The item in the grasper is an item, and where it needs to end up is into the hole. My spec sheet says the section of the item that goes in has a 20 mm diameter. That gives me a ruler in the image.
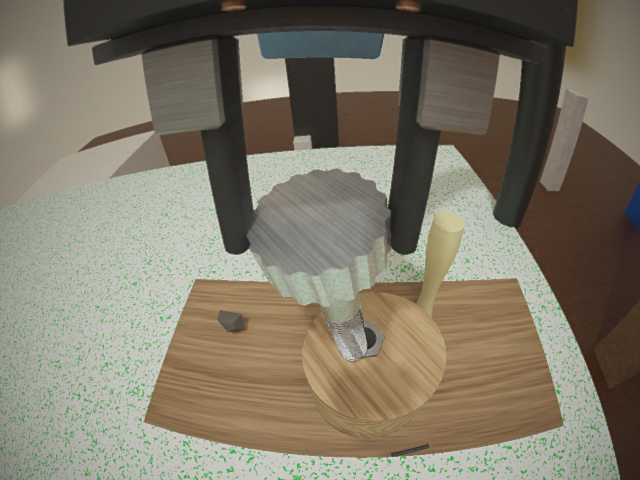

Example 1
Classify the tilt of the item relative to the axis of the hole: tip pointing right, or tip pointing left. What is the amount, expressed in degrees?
5° right

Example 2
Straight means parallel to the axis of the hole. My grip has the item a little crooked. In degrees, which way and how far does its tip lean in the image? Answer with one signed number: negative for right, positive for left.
-5°

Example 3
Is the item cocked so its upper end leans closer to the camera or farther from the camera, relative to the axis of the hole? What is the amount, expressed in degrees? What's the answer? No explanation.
8° closer

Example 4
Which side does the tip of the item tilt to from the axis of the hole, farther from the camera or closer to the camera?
Farther

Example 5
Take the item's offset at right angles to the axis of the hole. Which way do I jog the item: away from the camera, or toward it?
away

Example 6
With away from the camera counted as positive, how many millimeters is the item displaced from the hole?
-18.5 mm

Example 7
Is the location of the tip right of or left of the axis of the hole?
Left

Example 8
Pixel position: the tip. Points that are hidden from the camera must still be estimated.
(352, 347)

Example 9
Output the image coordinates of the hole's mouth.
(362, 338)

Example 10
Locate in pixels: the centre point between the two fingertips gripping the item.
(320, 238)

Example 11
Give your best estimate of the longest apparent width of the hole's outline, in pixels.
27

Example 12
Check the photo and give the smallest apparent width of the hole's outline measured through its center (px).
23

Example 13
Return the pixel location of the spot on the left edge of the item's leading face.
(339, 346)

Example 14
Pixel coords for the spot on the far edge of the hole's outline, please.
(363, 326)

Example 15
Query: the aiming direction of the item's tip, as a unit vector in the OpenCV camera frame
[0.18, 0.63, 0.75]

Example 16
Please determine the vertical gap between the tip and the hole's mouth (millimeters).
20.6

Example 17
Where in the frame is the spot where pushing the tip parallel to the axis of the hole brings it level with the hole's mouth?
(352, 359)

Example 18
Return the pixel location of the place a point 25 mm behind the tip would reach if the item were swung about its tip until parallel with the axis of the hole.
(353, 328)
